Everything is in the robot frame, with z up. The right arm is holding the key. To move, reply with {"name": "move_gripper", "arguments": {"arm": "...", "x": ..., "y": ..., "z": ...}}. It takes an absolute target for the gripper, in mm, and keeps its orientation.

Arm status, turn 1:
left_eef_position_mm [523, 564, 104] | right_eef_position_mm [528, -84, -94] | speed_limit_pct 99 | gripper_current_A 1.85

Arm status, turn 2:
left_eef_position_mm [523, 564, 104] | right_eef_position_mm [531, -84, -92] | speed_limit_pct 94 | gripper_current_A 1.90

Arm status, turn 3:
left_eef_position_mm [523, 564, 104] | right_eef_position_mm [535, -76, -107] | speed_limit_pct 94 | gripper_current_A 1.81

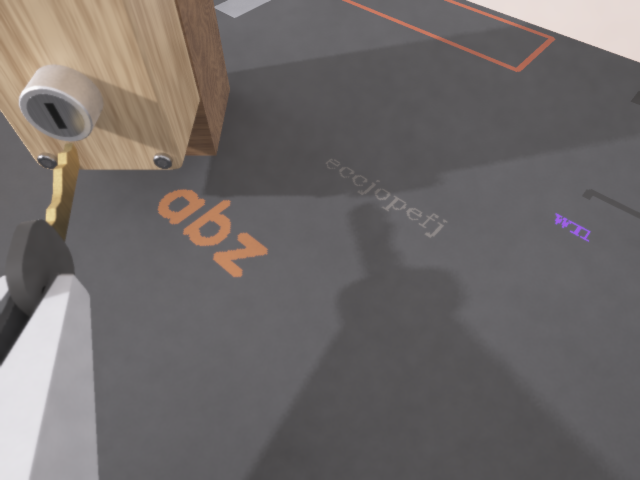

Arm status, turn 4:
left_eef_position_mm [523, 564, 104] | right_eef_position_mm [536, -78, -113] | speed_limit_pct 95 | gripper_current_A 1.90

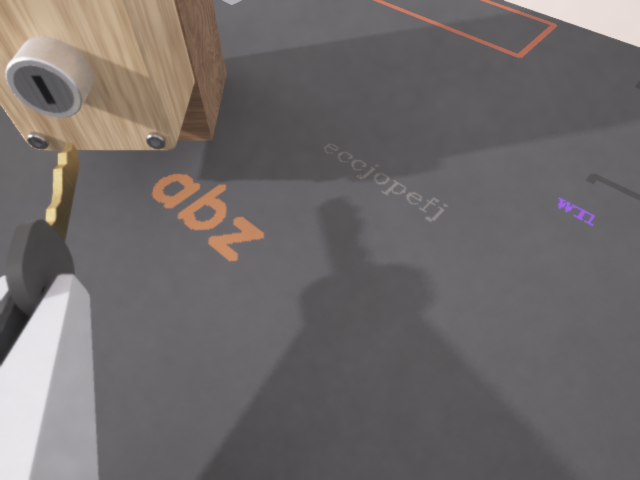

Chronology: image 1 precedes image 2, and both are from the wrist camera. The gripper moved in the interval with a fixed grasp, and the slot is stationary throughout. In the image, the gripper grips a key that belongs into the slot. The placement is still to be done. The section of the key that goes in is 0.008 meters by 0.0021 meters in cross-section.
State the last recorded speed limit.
95%
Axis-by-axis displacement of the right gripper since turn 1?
[8, 6, -19]
